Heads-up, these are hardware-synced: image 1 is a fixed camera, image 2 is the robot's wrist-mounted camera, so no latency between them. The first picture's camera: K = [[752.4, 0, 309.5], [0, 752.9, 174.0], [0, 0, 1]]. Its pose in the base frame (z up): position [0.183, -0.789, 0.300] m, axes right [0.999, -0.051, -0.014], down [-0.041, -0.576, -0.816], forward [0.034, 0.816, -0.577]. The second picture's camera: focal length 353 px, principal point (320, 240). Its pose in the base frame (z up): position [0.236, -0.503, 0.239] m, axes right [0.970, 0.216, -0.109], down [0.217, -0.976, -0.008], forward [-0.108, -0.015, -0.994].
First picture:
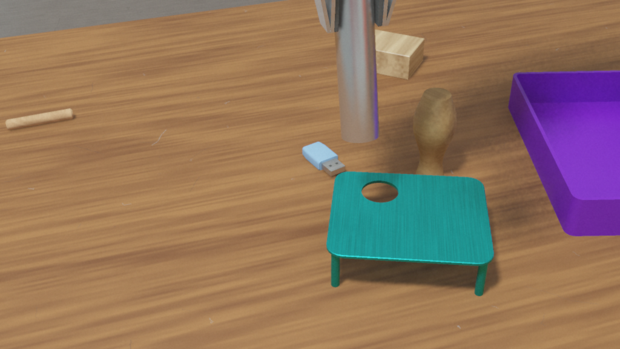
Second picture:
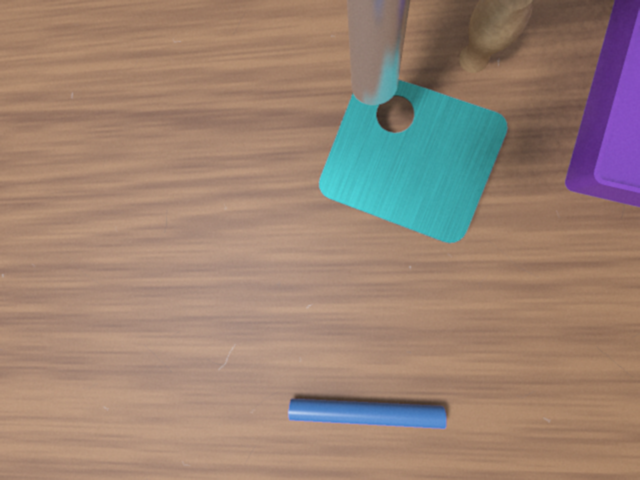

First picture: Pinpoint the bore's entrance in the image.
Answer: (380, 191)

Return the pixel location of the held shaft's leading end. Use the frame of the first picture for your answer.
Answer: (360, 135)

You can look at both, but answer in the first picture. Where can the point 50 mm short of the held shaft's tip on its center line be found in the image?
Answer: (355, 50)

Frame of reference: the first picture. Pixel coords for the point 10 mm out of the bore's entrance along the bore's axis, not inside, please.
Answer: (380, 178)

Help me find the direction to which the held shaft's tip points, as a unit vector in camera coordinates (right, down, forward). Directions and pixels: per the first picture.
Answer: [0.08, 0.90, 0.42]

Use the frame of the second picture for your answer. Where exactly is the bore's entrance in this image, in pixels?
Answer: (395, 113)

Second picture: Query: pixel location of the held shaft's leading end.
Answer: (374, 84)

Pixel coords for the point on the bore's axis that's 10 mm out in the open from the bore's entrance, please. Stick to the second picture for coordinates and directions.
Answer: (397, 107)

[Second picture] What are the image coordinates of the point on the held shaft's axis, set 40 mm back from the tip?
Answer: (377, 15)

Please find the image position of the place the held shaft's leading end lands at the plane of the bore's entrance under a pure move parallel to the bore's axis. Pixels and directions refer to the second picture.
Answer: (371, 116)

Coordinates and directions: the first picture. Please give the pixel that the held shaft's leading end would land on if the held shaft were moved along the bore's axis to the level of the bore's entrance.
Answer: (358, 196)

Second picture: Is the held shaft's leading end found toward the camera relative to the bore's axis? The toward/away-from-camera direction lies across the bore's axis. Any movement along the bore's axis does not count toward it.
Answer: yes

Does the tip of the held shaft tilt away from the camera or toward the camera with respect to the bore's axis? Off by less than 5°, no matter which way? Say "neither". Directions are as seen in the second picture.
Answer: toward

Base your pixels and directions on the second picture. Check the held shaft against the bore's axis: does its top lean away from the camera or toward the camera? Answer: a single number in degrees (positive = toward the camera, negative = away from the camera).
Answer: -11

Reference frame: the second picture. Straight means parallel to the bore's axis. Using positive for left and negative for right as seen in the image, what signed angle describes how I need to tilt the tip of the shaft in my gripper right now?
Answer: 3°

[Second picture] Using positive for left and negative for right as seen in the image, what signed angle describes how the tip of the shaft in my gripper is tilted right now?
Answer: -3°

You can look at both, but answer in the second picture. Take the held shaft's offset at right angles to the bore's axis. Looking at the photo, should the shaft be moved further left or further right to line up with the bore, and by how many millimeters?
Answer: Further right, 13.6 mm

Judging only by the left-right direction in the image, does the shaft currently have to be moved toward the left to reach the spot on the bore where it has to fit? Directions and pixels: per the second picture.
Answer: No

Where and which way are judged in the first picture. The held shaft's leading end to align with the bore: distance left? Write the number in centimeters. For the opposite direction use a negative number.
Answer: -1.28

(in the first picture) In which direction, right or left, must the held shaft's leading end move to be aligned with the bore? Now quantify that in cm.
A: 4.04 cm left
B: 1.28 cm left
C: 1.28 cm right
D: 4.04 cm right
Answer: C
